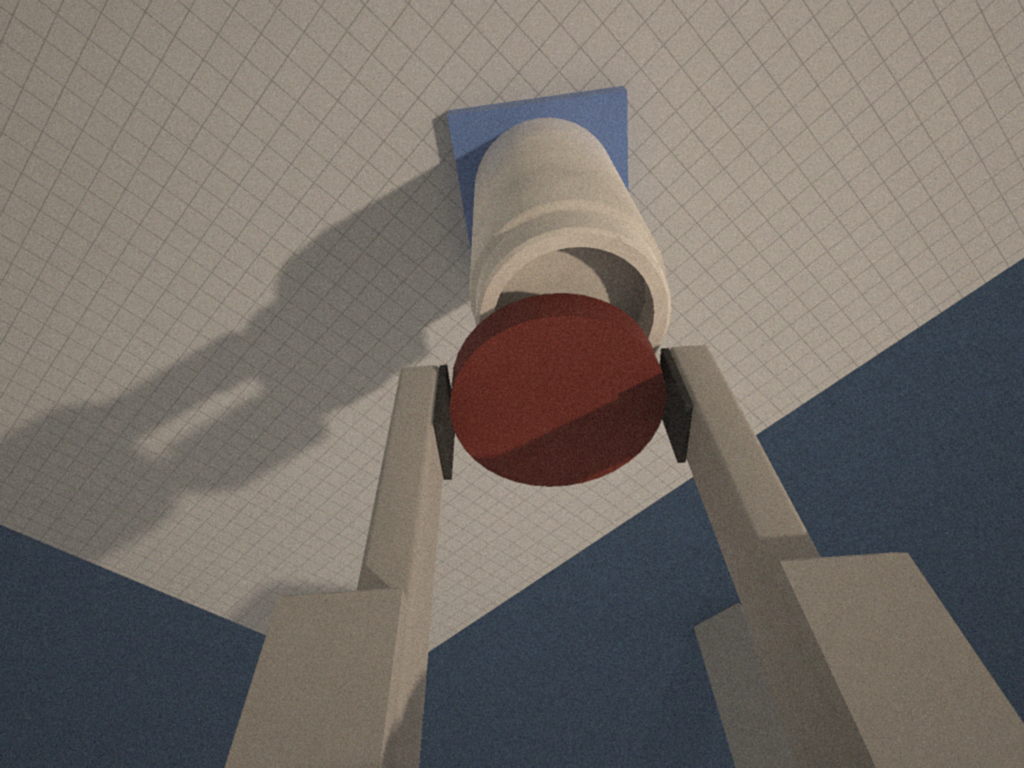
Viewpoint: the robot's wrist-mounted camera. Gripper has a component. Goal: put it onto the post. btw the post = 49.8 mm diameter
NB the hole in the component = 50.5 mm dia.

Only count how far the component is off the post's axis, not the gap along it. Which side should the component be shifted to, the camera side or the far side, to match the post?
The camera side, 16.8 mm.

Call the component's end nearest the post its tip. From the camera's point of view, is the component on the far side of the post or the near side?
The far side

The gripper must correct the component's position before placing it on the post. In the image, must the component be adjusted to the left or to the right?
To the right

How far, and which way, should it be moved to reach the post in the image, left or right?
7.9 mm right
